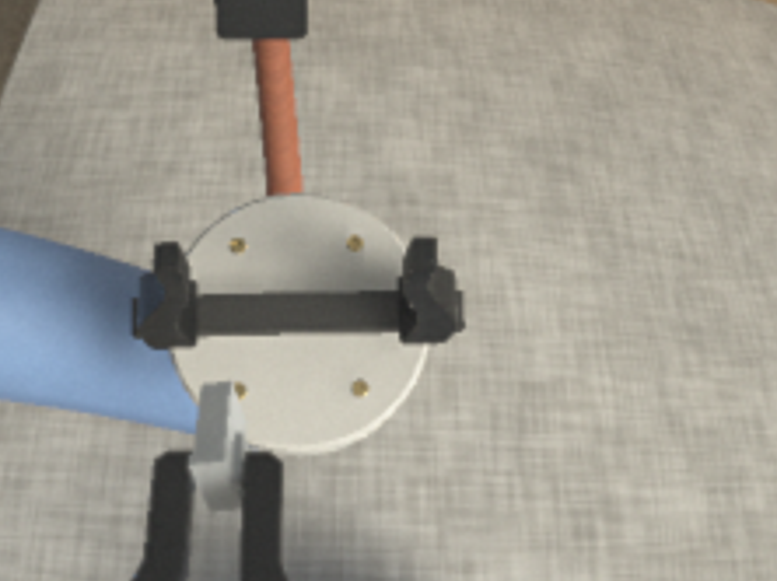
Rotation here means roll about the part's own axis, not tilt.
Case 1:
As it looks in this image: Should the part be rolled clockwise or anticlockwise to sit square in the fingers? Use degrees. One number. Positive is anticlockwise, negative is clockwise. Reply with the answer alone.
-12.0
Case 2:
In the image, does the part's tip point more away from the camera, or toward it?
Away
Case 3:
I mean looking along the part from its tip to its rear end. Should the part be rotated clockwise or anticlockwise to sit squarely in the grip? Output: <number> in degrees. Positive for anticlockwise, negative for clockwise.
12.0
